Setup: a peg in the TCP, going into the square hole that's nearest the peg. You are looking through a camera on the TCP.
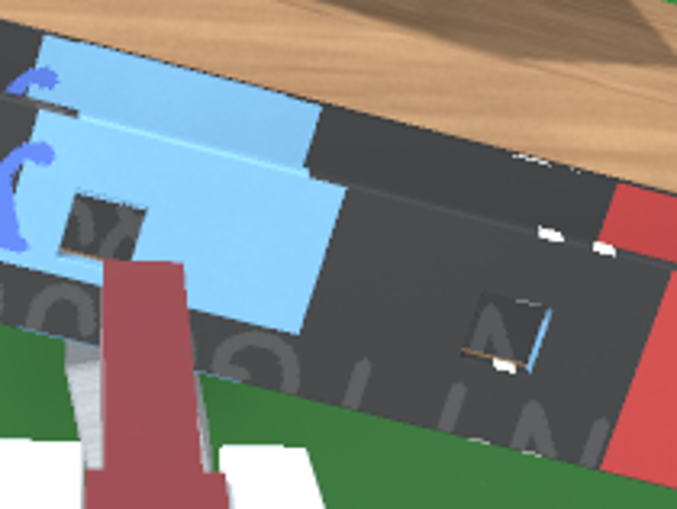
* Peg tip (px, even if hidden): (141, 294)
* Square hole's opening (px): (103, 232)
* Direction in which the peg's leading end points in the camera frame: [-0.01, -0.24, 0.97]
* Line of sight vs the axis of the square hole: 25°
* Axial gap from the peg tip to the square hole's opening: 31.4 mm
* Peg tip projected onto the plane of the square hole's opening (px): (133, 167)
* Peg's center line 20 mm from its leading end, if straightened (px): (148, 399)

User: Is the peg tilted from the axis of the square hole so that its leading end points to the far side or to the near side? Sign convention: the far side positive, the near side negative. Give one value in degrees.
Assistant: -1

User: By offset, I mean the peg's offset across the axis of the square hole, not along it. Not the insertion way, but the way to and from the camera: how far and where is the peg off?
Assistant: 7.7 mm too close to the camera

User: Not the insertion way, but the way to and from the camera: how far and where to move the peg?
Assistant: 7.7 mm farther from the camera

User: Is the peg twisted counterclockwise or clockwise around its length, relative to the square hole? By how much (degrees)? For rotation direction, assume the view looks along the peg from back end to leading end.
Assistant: 13° counterclockwise

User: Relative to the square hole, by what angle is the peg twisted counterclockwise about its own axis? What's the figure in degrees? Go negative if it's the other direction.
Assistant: 13
